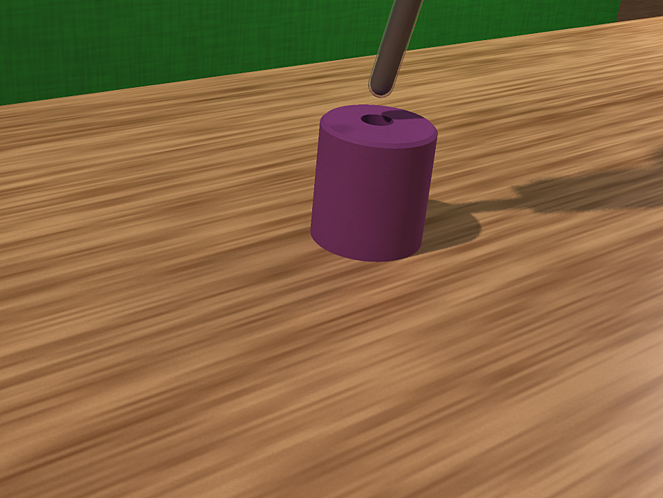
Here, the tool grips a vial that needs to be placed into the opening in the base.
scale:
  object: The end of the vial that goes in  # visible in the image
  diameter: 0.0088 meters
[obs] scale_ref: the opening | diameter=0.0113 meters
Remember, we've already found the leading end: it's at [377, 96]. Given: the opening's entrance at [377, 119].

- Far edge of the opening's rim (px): [377, 114]
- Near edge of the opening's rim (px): [376, 125]
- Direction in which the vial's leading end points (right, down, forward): [-0.27, 0.81, 0.52]
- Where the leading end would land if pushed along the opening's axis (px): [374, 117]
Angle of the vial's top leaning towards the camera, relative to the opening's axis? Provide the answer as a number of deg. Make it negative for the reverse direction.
4
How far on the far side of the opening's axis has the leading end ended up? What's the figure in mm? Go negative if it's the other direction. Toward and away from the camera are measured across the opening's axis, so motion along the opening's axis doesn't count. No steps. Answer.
2
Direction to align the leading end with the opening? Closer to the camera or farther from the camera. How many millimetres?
Closer, 2 mm
